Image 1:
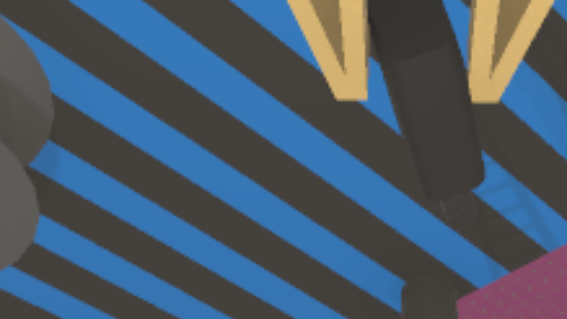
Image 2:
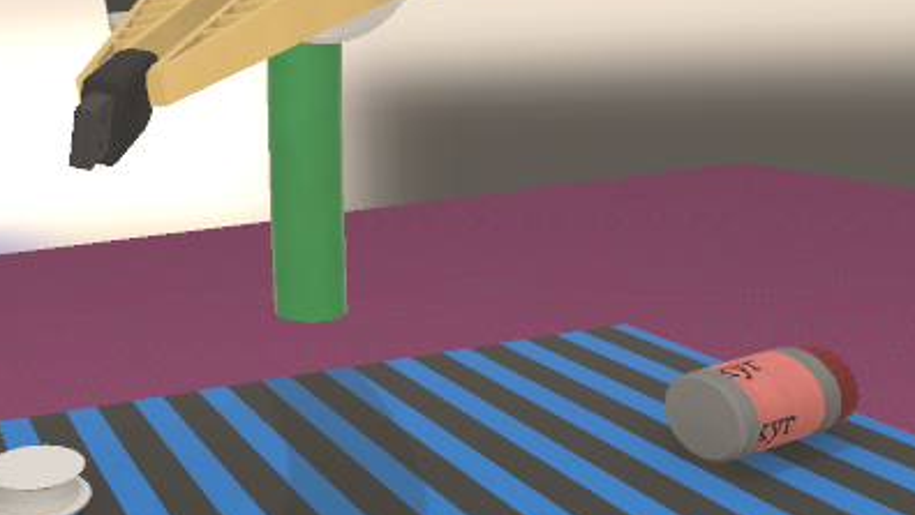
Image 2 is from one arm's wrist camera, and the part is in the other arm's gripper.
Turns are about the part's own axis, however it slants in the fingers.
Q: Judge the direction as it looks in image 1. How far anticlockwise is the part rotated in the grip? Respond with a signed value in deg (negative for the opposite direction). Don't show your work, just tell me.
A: 18

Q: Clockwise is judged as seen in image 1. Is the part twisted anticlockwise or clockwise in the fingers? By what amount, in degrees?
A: 18 degrees anticlockwise

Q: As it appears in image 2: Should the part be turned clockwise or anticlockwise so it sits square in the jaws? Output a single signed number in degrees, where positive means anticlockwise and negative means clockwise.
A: 18
